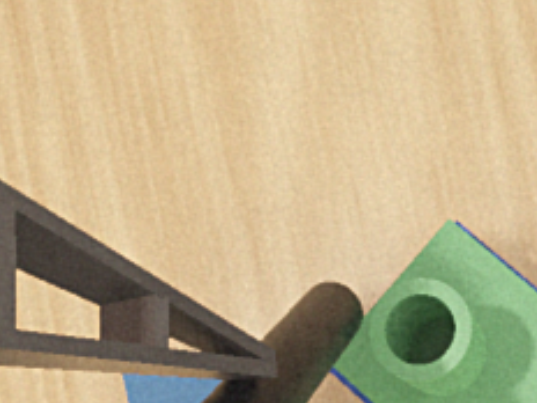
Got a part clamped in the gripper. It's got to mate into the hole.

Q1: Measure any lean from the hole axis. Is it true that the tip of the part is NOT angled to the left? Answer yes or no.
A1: yes
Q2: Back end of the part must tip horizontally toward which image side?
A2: Right
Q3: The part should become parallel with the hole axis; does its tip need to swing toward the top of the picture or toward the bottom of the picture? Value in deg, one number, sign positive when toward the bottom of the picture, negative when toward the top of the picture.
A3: +25
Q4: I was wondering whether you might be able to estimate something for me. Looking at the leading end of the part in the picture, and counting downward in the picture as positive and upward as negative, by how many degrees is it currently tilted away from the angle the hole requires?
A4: -25°
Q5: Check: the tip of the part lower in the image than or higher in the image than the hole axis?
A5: higher
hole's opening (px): [419, 329]
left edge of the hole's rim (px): [384, 330]
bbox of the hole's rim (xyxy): [384, 294, 455, 365]
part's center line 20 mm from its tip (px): [306, 343]
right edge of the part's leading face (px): [363, 312]
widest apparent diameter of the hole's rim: 72 px
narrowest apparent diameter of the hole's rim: 69 px
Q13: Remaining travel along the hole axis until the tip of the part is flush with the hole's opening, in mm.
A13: Can't tell exactly from nearly end-on: probably 0 to 20 mm. A look from the side would help.
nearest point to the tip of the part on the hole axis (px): [409, 319]
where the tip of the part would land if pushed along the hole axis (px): [346, 323]
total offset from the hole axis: 16 mm
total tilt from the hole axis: 25°
